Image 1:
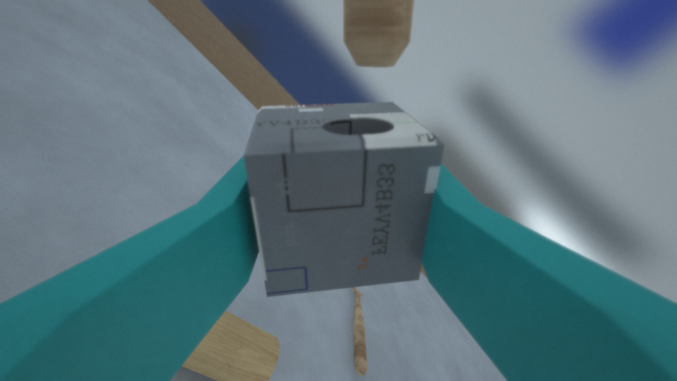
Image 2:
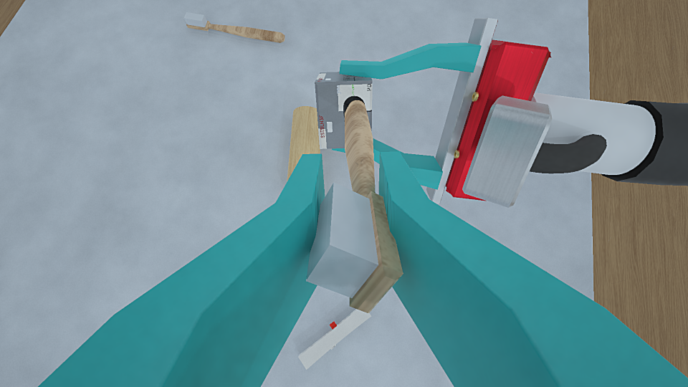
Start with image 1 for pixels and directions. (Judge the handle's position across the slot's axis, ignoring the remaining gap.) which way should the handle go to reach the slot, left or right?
left
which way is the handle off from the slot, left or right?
right
